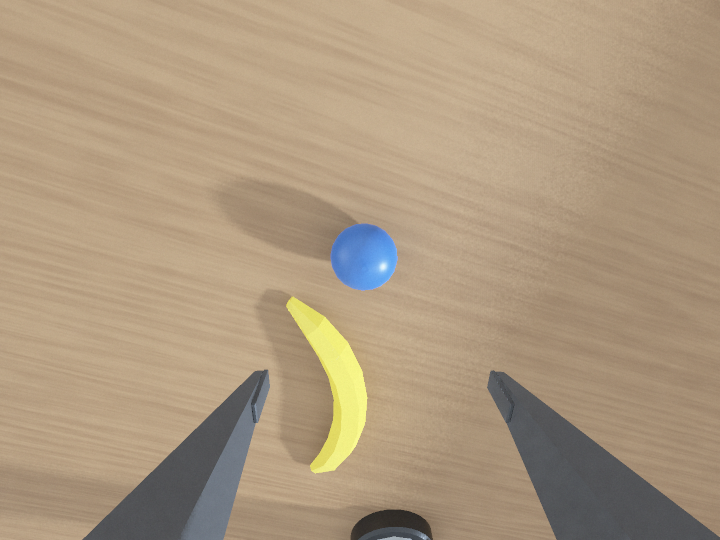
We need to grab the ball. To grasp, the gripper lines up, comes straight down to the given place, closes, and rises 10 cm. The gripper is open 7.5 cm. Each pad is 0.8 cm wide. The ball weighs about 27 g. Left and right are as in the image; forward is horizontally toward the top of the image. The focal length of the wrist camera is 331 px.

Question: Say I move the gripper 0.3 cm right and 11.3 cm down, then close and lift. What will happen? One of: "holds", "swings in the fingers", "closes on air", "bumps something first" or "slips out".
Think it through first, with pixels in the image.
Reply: Open fingertips: (314, 261) and (428, 262)
Their height above the table: 2.6 cm
Way in: clear.
The fingers overlap it by 1.8 cm from their tips.
Width at the pads: 4.3 cm
Once gripped, the pads press on it about 10° from head-on.
Weight: about 27 g
Center of mass: (363, 257), 0.2 cm horizontally from the middle of where it's gripped
The pads can hold that.
Answer: holds
